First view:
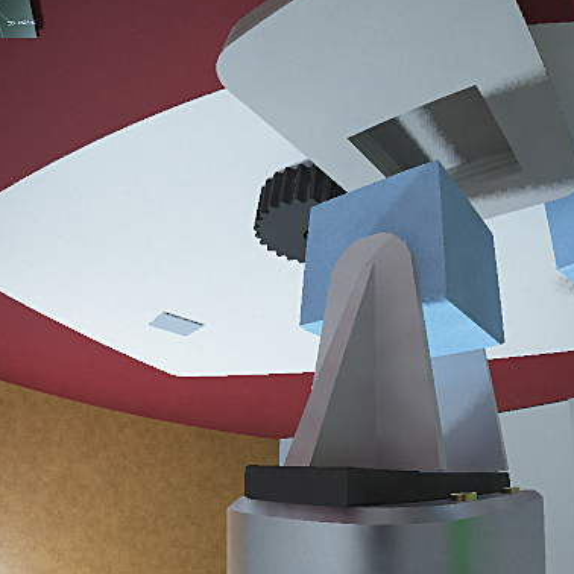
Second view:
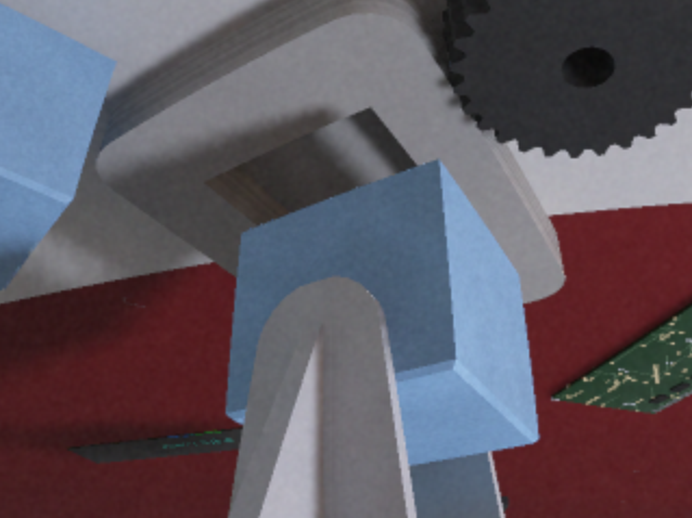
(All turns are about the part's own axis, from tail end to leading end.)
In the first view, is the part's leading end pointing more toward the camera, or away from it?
away

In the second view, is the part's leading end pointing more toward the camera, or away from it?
away
